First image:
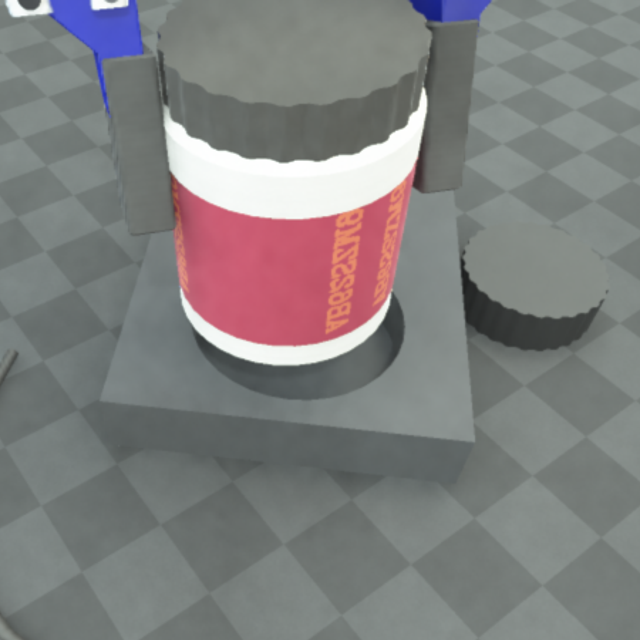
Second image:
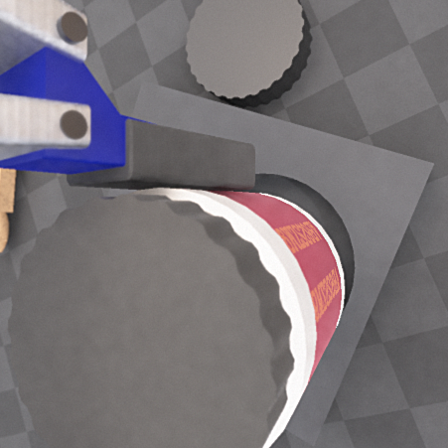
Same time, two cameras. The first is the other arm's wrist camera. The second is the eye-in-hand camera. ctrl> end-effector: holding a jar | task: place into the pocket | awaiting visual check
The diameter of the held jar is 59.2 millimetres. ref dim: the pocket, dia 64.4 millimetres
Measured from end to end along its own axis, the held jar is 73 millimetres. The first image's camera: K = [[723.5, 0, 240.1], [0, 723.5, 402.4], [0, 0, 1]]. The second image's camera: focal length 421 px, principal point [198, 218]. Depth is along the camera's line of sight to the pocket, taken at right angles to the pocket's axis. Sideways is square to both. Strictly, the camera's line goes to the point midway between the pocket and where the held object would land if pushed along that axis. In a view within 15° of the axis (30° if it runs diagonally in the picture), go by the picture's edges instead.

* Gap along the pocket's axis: 12.6 mm
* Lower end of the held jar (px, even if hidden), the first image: [284, 290]
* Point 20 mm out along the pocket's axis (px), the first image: [302, 265]
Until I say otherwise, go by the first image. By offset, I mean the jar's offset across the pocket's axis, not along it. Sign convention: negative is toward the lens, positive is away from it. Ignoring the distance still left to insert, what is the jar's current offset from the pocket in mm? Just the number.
-2.8
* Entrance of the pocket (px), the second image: [260, 262]
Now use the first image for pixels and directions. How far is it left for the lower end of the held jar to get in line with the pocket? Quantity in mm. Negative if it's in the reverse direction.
-4.5
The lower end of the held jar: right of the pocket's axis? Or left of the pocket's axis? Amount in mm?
Left, 4.5 mm
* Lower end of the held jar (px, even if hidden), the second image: [252, 281]
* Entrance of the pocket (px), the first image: [297, 316]
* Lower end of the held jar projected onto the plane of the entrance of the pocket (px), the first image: [282, 321]
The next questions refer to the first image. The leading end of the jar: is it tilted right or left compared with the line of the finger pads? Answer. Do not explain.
Right
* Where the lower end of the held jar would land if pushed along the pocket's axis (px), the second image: [263, 276]
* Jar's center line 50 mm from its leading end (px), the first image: [289, 133]
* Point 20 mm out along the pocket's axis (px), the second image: [241, 268]
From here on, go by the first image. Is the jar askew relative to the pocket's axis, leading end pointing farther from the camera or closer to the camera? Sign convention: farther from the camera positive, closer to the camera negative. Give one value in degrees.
1
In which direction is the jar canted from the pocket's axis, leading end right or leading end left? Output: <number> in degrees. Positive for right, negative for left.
2
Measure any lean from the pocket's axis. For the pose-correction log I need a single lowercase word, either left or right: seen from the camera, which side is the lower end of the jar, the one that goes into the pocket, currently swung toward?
right
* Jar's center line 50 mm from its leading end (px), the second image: [181, 319]
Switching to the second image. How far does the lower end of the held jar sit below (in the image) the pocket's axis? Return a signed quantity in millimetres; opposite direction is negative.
5.2
